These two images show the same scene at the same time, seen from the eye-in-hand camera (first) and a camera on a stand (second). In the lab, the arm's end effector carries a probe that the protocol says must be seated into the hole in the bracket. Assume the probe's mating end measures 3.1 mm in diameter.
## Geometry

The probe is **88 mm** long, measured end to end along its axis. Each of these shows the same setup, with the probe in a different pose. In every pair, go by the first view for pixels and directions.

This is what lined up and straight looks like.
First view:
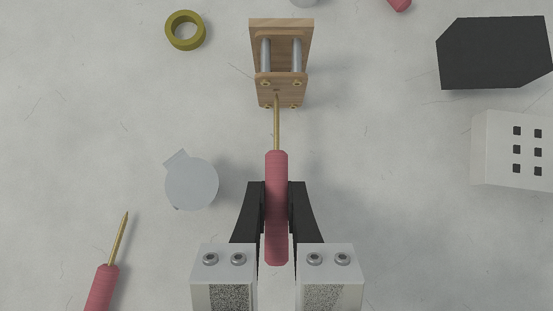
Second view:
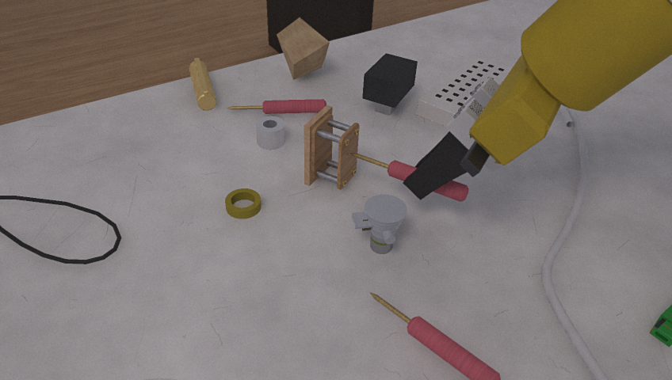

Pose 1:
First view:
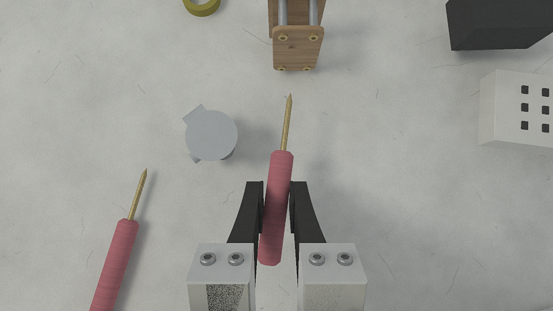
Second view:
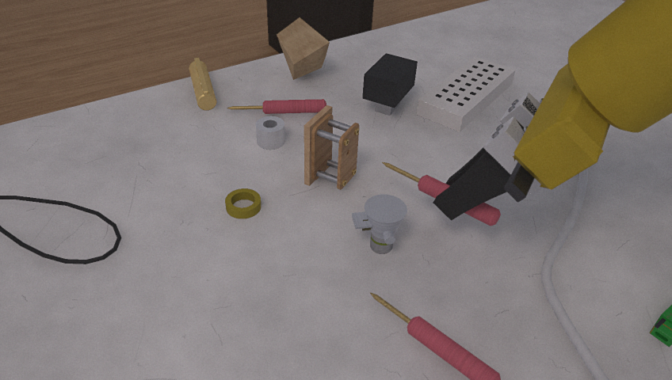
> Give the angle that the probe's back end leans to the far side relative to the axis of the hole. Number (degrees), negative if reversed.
+1
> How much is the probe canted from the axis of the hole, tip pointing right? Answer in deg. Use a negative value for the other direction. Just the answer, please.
+8
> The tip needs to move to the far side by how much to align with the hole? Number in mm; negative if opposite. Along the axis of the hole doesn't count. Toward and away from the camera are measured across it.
+2.9
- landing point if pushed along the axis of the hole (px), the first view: (290, 45)
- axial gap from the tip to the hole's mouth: 27.3 mm

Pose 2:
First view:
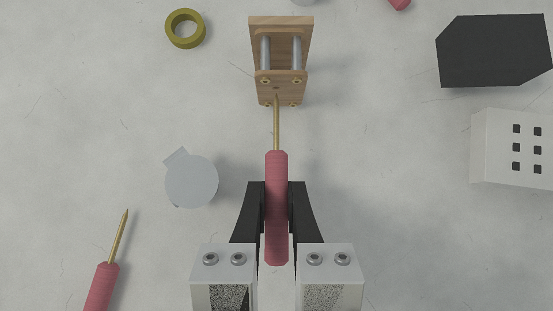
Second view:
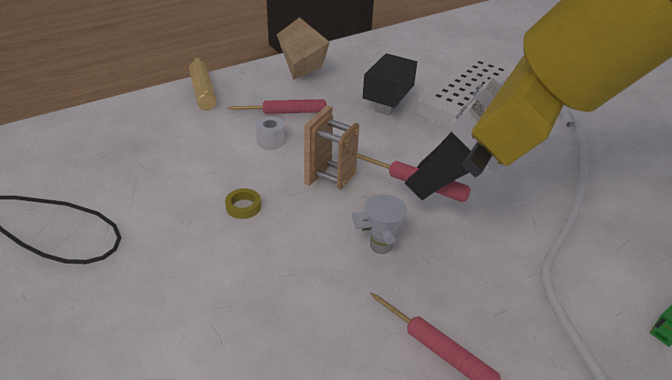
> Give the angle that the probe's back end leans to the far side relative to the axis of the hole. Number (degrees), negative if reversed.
0
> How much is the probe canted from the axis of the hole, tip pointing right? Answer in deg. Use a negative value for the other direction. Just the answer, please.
0
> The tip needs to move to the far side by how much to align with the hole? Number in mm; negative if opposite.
0.0
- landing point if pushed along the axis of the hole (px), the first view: (276, 88)
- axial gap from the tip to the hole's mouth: 2.7 mm

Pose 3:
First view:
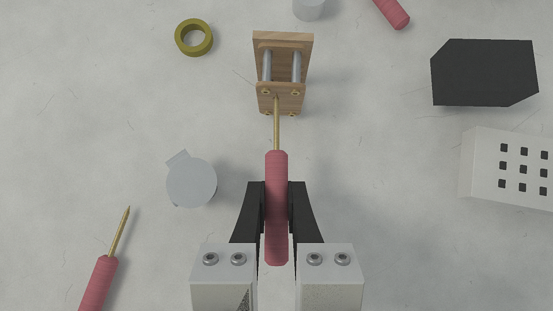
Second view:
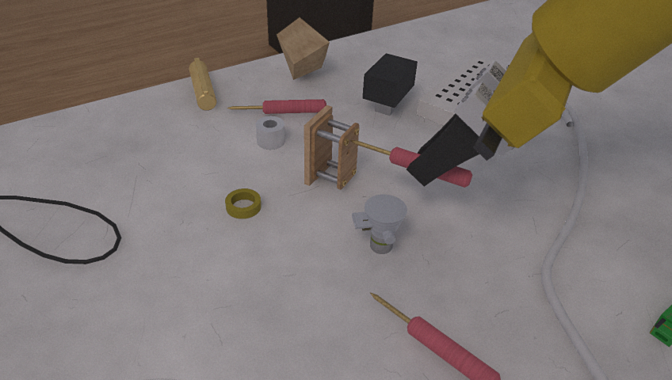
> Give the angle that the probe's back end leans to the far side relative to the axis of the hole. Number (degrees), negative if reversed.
+1
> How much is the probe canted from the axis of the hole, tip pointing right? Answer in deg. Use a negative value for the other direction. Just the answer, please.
-3
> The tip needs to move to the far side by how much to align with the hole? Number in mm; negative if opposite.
+10.7
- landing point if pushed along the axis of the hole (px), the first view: (276, 91)
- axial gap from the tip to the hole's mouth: 1.0 mm

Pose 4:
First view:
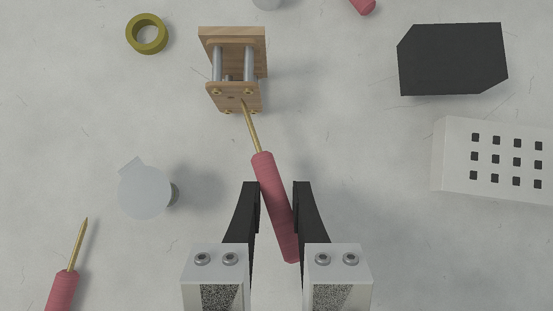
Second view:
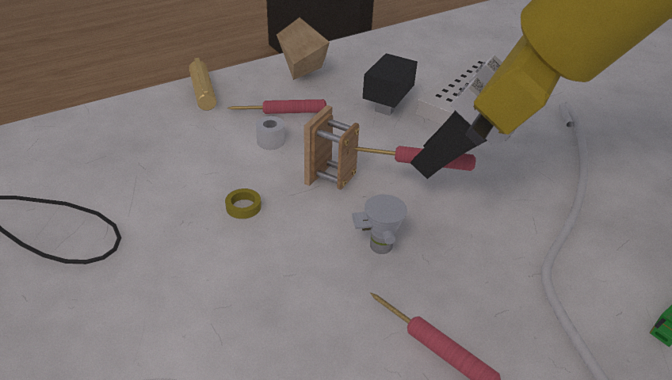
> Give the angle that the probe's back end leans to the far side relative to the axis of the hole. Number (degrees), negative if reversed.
-3
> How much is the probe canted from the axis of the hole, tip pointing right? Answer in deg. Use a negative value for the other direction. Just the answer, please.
-19
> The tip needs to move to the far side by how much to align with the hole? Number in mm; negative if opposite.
+1.2
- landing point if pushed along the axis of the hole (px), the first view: (241, 97)
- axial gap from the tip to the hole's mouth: 0.2 mm
